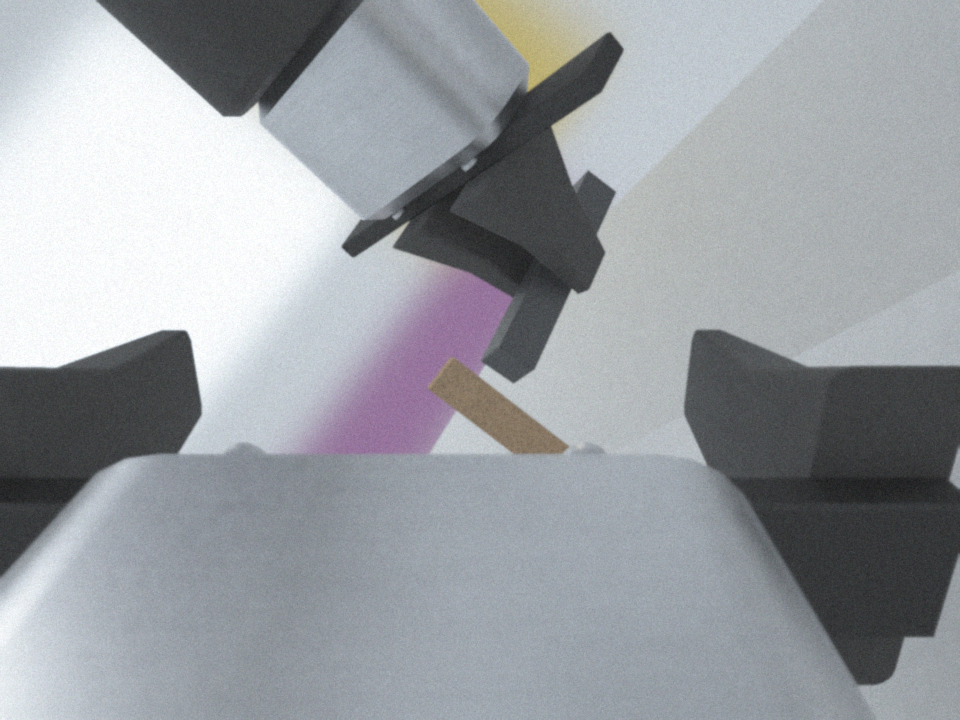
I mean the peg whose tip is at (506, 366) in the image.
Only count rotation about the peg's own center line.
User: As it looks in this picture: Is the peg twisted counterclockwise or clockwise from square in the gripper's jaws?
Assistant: Counterclockwise
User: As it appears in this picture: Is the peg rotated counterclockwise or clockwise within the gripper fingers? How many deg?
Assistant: Counterclockwise, 13 degrees
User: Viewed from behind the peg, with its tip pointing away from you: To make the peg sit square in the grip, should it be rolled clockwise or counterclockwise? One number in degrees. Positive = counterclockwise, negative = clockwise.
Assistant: 13
